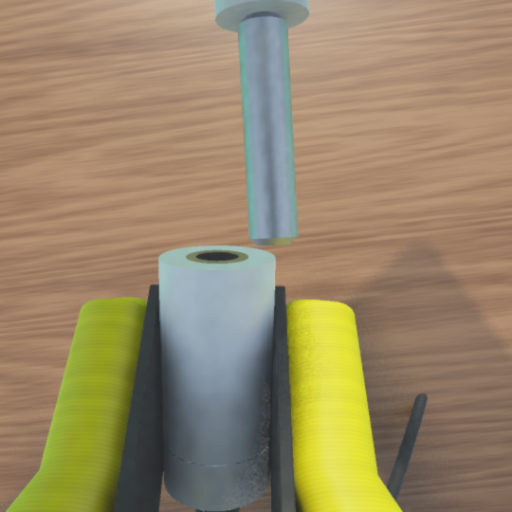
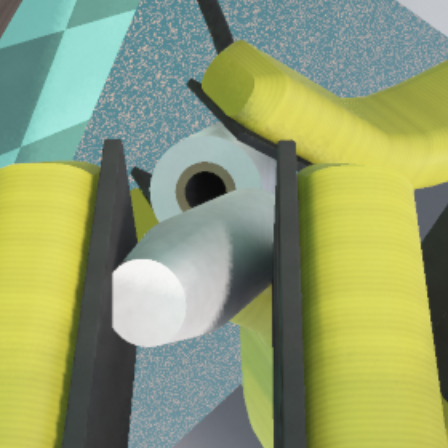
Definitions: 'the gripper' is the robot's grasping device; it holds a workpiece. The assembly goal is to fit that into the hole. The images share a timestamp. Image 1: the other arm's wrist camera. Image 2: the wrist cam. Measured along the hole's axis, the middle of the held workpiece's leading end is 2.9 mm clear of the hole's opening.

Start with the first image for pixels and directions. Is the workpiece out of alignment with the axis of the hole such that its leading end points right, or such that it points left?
Right

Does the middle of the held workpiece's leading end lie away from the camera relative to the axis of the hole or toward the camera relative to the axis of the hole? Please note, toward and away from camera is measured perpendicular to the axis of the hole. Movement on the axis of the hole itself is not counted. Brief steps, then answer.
The first image: leading end at [274, 244], hole at [217, 256]
The second image: leading end at [304, 203], hole at [205, 192]
Let g be the gap along the axis, d the offset away from the first image's camera, and s the offset to the right in the first image
s ≈ 5.0 mm
In the first image it looks 1.0 mm out along the axis: 0.98 g + 0.21 d - 0.01 s = 1.0
In the second image it looks 7.1 mm across the axis (down is positive): -0.97 d - 0.25 s = 7.1
Solving: g = 2.9 mm, d = -8.6 mm
Answer: Toward

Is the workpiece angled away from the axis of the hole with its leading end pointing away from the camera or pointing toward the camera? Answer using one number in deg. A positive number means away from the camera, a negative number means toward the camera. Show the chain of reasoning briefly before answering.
If it were straight, the workpiece would be seen about 79° from end-on
It's seen about 87° from end-on
Its tail end leans 87 - 79 = 8° away from the camera, so its leading end points toward the camera
Answer: -8

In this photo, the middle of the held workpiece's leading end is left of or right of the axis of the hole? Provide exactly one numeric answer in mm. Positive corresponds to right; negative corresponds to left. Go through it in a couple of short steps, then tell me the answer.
Leading end at [274, 244], hole at [217, 256]
Gap along the axis ≈ 2.9 mm
Pushed straight in, it lands at [273, 279]
Its miss has a component of 55.9 px right
Scale that way ≈ 11.11 px/mm
Offset = 55.9 / 11.11 = 5.0 mm
Answer: 5.0
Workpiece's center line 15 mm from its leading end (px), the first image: [264, 56]
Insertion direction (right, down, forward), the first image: [-0.01, 0.98, 0.21]
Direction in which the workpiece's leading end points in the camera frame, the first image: [0.06, 1.00, 0.07]
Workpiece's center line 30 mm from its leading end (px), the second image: [201, 267]
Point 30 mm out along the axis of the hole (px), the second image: [131, 260]
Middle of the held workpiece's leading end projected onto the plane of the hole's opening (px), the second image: [306, 198]

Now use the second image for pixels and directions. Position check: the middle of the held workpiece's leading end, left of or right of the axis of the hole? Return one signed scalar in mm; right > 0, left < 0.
9.9

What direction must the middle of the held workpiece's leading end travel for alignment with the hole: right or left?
Left
